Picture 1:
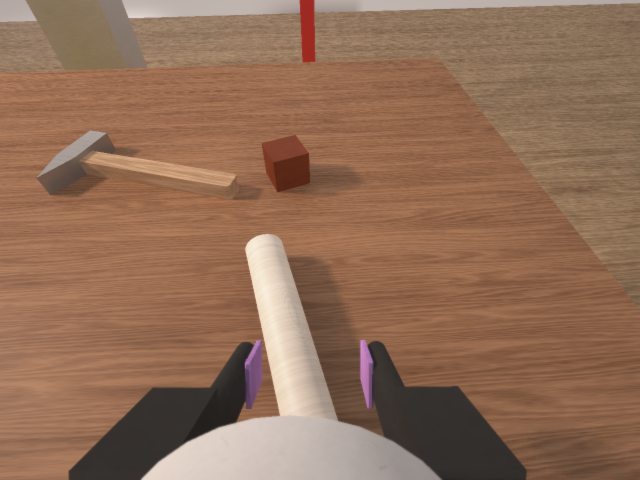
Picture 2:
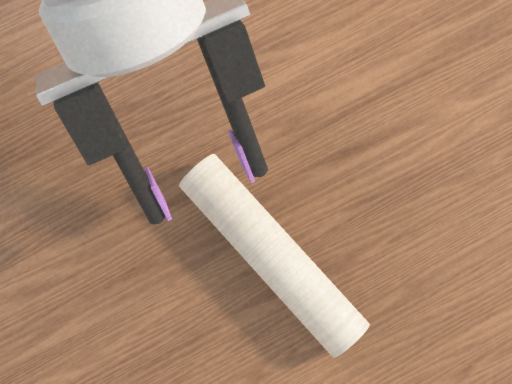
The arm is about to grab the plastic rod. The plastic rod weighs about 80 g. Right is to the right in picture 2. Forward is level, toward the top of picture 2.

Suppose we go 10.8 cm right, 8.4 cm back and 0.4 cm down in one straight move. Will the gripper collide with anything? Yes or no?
No
